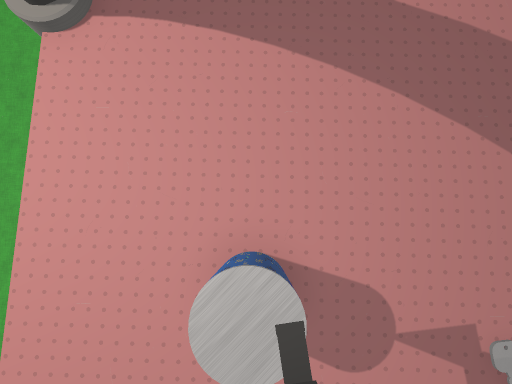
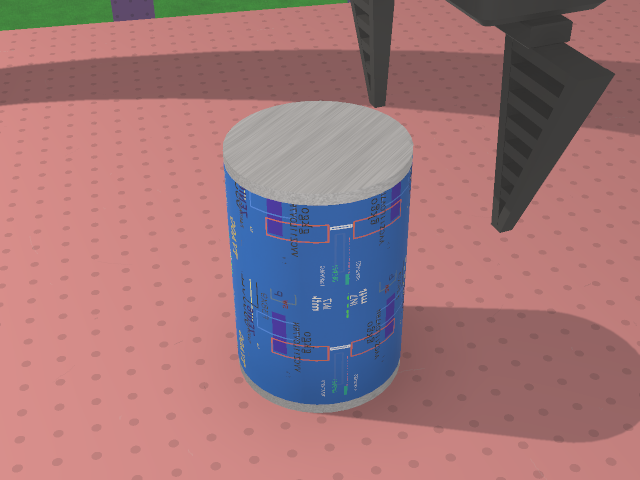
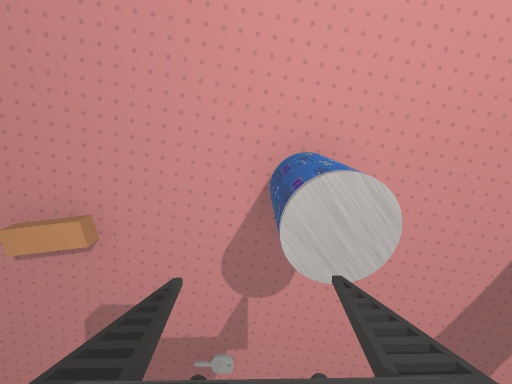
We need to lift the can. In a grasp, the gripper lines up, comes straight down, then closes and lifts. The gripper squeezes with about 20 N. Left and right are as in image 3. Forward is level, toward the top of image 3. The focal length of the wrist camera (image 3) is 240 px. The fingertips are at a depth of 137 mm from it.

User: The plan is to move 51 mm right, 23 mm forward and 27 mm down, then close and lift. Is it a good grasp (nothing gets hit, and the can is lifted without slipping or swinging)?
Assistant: Yes.

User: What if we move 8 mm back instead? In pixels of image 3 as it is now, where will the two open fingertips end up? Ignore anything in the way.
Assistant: (183, 292) and (330, 290)

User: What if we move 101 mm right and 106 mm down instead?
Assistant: (315, 214) and (400, 213)

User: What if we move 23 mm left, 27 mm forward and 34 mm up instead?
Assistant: (95, 274) and (307, 271)

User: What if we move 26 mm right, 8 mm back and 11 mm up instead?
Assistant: (225, 306) and (385, 303)
